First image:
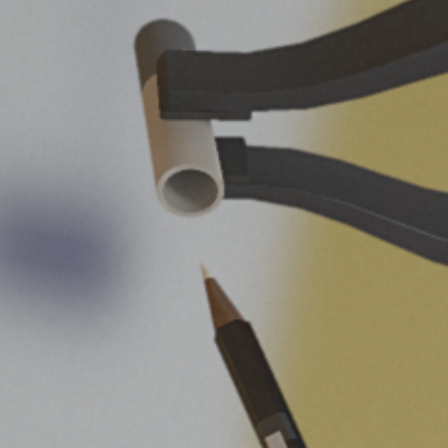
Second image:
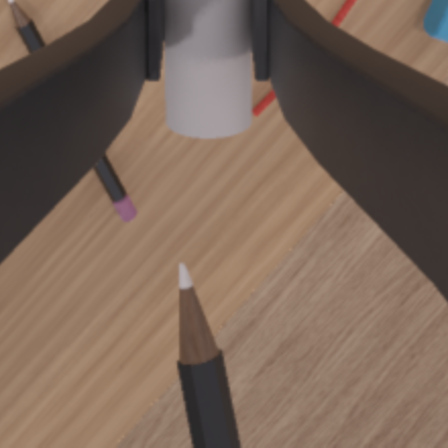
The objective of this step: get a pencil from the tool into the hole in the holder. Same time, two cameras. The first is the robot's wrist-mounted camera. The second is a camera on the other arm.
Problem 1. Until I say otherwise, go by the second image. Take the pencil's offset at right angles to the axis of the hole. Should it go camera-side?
Yes.

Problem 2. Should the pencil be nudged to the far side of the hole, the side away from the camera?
No

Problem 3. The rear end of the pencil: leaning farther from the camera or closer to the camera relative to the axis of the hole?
closer

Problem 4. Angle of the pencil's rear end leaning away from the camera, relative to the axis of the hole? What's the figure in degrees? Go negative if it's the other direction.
-14

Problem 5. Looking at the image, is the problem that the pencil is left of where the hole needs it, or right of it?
It's left of it.

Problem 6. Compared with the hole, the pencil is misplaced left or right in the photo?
Left

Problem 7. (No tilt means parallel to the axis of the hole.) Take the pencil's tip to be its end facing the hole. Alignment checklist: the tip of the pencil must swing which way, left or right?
right

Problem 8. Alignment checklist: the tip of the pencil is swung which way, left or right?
left
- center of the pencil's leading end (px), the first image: [202, 264]
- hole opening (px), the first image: [190, 191]
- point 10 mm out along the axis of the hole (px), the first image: [197, 228]
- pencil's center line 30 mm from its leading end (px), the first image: [265, 405]
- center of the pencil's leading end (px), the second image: [181, 263]
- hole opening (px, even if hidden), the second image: [208, 120]
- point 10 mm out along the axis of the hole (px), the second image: [209, 182]
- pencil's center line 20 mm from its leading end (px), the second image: [206, 393]
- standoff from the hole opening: 2.38 cm
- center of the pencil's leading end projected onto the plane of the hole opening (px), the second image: [179, 119]
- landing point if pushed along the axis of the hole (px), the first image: [185, 172]

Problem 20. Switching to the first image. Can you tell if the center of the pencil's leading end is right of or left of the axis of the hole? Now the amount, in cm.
left, 0.03 cm

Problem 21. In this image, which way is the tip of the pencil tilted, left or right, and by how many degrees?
Left, 13 degrees

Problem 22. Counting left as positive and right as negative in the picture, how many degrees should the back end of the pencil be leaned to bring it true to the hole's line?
13°
